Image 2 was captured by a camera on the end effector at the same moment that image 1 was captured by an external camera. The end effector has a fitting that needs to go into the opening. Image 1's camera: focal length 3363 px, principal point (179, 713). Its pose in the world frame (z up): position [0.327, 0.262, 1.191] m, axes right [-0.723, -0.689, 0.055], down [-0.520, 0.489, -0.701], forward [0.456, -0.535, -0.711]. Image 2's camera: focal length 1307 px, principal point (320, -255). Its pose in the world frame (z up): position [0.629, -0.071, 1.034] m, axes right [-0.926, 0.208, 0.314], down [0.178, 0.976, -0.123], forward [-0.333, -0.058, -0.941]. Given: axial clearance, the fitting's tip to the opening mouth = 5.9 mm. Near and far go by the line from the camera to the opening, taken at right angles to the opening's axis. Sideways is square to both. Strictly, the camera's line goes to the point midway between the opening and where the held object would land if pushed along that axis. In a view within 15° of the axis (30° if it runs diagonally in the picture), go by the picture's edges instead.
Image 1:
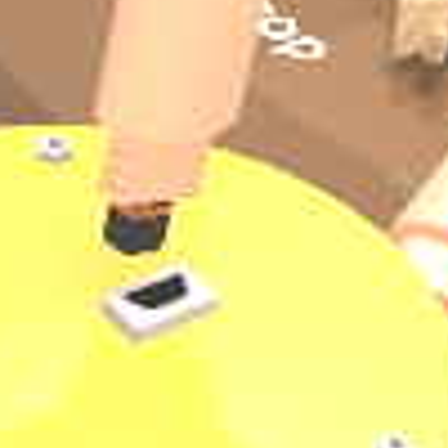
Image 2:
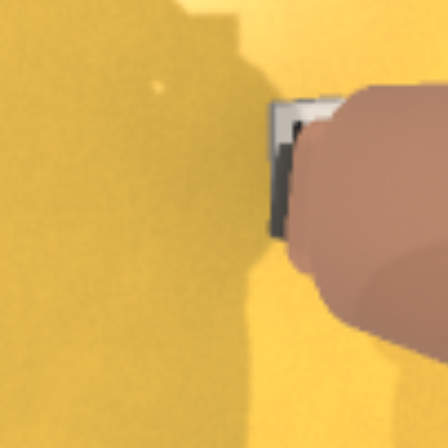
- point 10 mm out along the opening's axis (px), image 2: (342, 184)
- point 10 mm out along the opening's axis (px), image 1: (164, 239)
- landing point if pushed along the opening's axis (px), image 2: (273, 180)
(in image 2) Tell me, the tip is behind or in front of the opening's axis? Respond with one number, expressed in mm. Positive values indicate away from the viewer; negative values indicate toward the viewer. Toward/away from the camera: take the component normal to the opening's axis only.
-3.6
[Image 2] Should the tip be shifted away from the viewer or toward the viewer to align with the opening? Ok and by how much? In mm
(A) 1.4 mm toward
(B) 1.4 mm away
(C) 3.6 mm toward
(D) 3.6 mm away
D
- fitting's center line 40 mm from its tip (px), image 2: (445, 216)
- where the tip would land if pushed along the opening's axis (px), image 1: (135, 277)
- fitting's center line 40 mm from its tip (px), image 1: (189, 13)
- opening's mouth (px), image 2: (314, 168)
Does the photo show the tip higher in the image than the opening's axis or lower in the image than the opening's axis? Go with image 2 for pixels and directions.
lower
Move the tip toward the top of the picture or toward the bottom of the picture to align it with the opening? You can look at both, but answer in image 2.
up
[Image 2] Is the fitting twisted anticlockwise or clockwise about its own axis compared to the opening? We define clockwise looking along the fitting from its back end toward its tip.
clockwise
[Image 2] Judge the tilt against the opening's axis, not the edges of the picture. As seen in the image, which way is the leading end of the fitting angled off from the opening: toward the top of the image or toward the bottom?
bottom
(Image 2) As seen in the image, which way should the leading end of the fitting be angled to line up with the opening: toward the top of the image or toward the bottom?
top
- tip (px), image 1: (137, 245)
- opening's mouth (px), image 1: (160, 293)
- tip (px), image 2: (288, 190)
